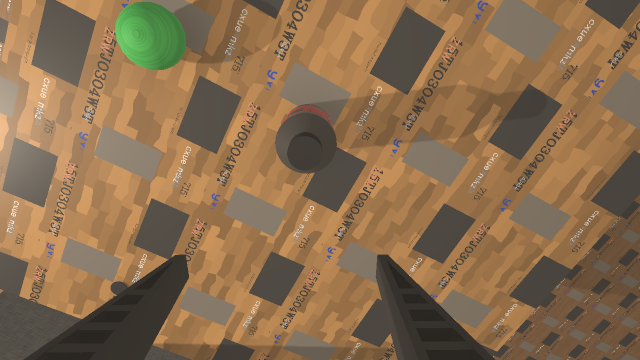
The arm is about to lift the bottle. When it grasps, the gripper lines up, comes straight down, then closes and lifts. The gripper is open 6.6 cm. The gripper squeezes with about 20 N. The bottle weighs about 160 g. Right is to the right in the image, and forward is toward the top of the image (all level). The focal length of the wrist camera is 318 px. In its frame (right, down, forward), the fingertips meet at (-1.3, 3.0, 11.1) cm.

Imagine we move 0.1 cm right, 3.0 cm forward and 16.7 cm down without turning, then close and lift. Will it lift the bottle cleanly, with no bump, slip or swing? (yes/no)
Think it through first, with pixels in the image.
Open fingertips: (262, 115) and (343, 116)
Their height above the table: 9.8 cm
Way in: clear.
Between the pads: nothing. They close 0.8 cm to the side of it.
Answer: no

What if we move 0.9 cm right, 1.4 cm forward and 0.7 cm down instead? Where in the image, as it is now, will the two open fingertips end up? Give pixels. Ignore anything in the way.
(214, 221) and (398, 221)

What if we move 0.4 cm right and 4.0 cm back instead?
(212, 353) and (382, 352)

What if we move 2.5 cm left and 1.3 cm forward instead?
(107, 233) and (305, 233)

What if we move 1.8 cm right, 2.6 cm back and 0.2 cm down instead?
(245, 323) and (418, 322)
